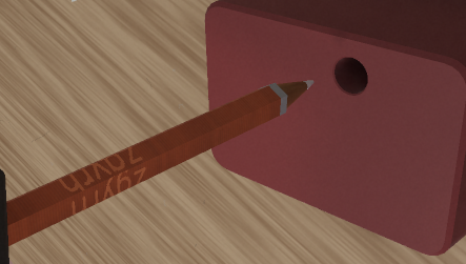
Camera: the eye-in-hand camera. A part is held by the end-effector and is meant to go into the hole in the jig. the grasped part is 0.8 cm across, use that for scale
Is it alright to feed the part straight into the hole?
Not yet. Swing the part's rear end 4° down in the image and 4° farther from the camera, pivoting on its leading end. Shift the part 3.3 mm down in the image and 0.6 mm closer to the camera. Then slide it straight in.
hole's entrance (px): [350, 76]
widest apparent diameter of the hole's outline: 39 px
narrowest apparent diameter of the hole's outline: 31 px
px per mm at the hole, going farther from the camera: 3.4
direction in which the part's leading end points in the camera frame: [0.77, -0.38, 0.51]
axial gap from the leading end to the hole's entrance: 10.7 mm
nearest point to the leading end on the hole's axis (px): [321, 93]
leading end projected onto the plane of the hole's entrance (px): [341, 65]
